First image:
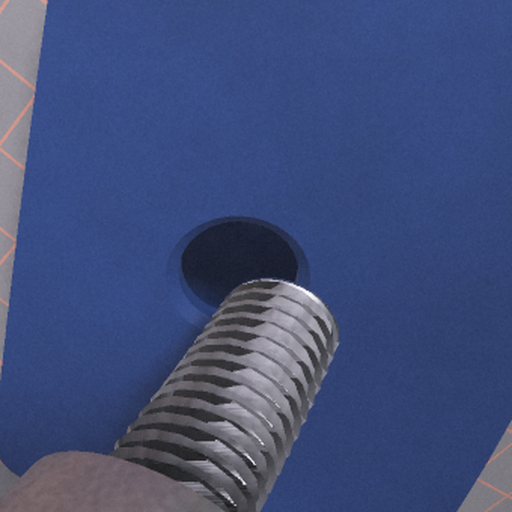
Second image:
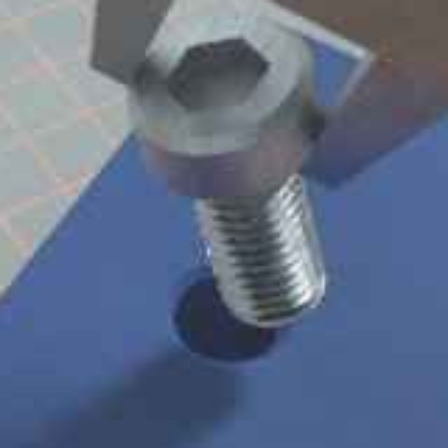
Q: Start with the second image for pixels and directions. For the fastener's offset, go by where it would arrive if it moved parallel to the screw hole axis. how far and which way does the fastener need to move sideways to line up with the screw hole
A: 7.5 mm left
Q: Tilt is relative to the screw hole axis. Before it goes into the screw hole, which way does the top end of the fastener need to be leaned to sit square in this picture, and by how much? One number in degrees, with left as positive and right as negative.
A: -18°
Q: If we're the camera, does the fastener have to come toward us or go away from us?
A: away from us
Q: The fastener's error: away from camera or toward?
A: Toward the camera.
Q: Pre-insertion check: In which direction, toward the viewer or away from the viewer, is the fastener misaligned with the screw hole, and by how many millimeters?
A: Toward the viewer, 1.4 mm
